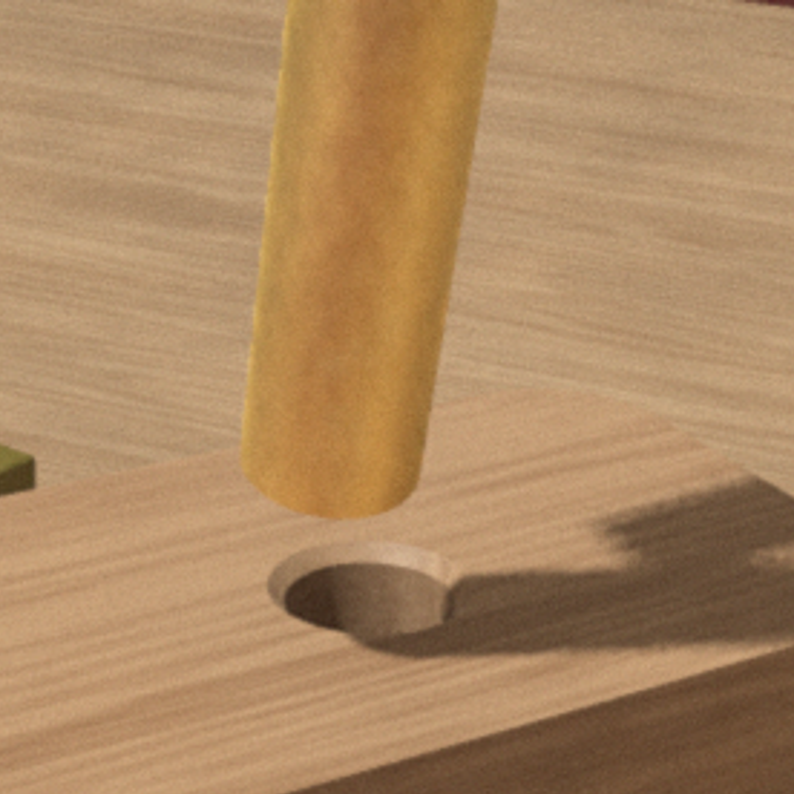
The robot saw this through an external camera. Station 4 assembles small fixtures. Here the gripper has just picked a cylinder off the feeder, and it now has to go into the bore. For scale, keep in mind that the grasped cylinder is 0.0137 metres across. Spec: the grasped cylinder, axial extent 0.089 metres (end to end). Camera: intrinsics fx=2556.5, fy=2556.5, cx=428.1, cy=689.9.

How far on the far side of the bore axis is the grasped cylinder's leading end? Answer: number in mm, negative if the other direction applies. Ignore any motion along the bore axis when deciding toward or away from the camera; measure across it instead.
-10

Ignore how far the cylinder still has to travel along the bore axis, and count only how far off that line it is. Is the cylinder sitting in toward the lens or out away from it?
in

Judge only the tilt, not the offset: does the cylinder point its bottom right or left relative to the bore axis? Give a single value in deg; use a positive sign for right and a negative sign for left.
-5

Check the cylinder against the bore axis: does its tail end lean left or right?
Right

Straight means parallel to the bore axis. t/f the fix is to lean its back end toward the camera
false

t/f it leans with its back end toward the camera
true

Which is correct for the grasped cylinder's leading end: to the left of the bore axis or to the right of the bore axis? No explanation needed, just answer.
Left

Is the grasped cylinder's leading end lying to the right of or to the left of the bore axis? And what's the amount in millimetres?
Left, 3 mm

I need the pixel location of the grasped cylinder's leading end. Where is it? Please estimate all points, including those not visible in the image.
(330, 462)

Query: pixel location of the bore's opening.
(369, 586)

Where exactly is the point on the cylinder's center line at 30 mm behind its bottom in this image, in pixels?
(378, 107)

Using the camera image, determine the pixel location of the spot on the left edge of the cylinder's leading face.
(239, 453)

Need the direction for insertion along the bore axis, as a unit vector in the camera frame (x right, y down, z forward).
[-0.04, 0.87, 0.49]

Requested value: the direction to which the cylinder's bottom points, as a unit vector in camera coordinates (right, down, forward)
[-0.13, 0.74, 0.66]

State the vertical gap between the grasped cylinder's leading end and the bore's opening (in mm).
15 mm

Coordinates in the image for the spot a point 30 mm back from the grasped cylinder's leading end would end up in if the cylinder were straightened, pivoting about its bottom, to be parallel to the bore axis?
(339, 67)

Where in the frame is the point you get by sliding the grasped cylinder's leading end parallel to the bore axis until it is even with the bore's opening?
(326, 641)
